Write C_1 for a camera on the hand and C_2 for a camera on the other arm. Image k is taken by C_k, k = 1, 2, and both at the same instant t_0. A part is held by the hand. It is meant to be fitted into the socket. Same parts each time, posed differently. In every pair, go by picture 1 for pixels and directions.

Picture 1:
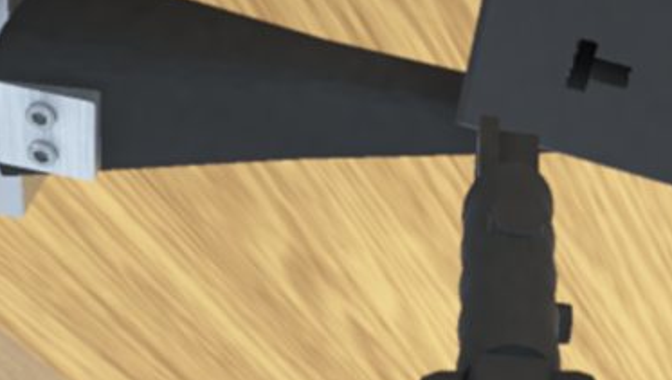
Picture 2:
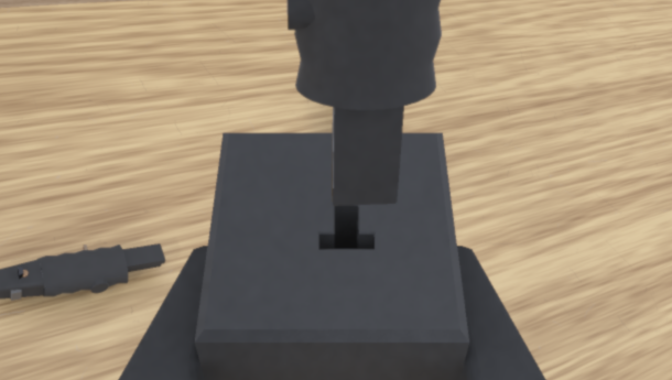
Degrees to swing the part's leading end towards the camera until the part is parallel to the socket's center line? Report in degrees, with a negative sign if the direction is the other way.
0

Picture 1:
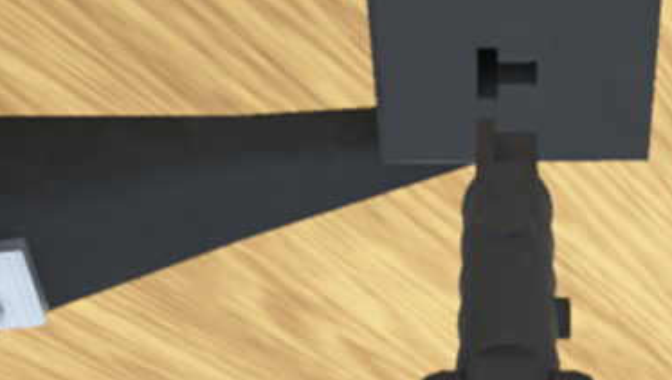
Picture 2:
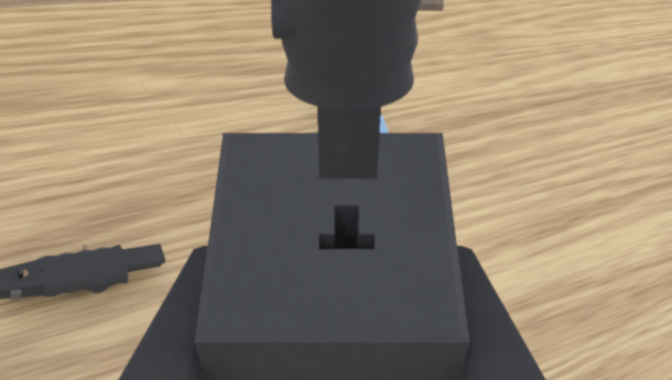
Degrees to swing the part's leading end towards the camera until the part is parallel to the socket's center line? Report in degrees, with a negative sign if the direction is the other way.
0
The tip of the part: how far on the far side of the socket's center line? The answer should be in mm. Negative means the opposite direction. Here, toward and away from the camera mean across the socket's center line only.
0.0

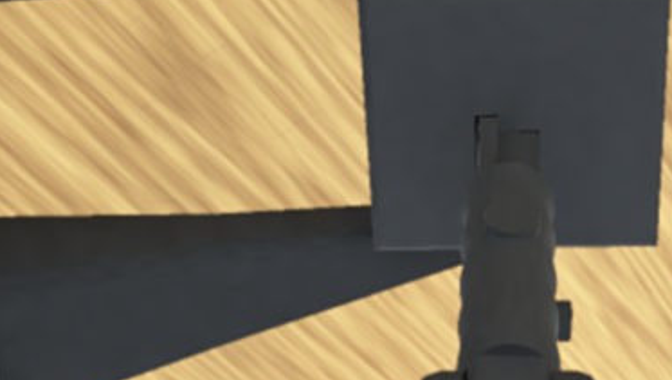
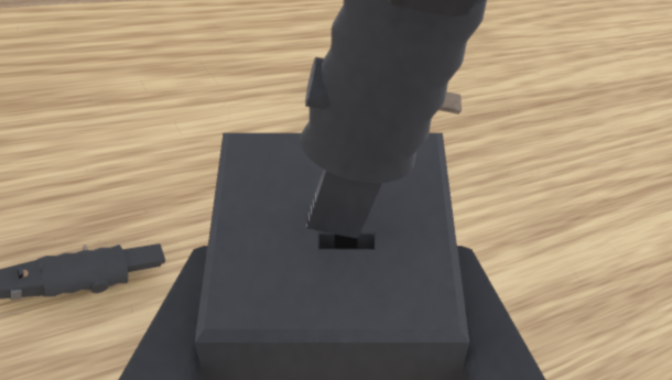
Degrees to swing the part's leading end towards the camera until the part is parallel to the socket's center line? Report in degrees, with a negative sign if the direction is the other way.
-13
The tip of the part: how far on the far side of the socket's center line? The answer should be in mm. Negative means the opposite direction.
-2.1

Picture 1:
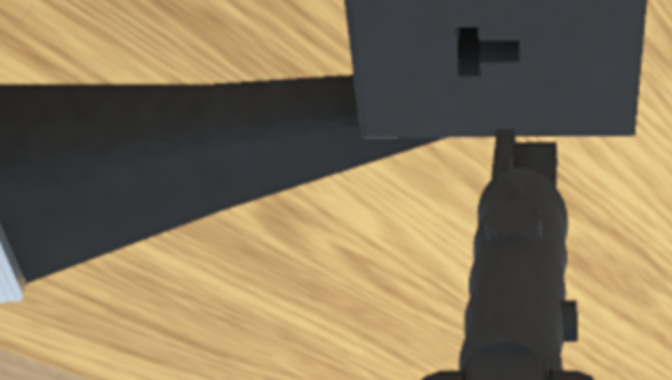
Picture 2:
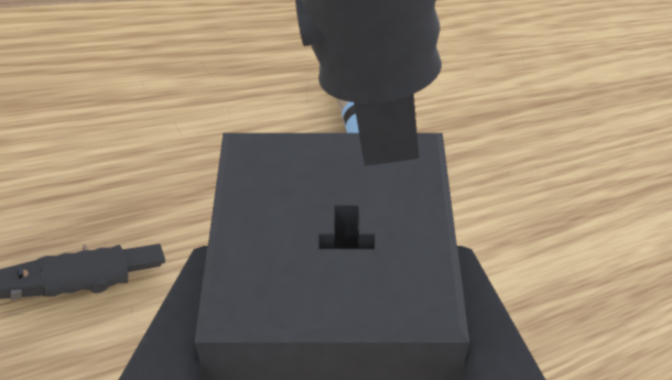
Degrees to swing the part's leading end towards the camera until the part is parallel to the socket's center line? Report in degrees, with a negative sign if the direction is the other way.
8
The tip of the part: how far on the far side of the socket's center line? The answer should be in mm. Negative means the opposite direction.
6.6

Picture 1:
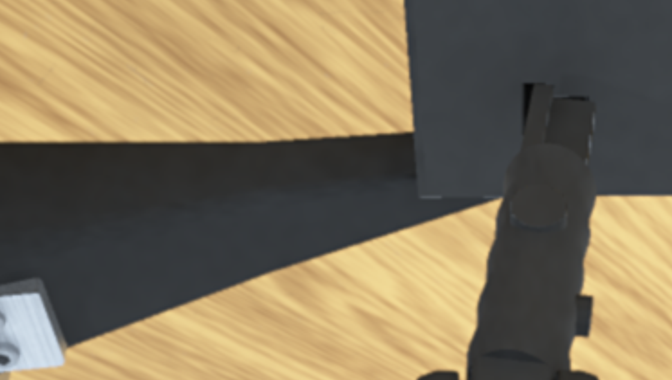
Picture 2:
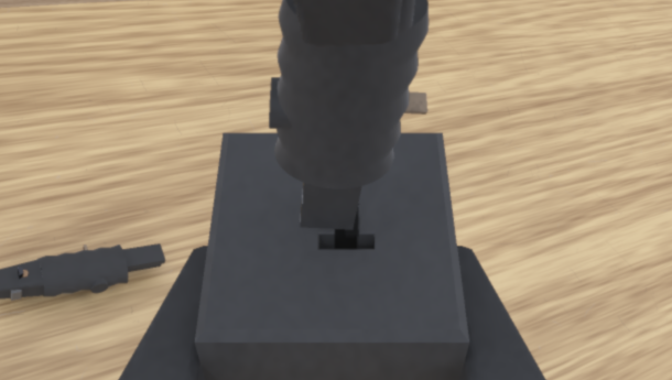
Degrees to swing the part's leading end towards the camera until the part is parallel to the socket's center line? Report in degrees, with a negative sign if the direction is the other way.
-4
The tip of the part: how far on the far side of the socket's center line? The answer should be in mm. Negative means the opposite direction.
-3.3
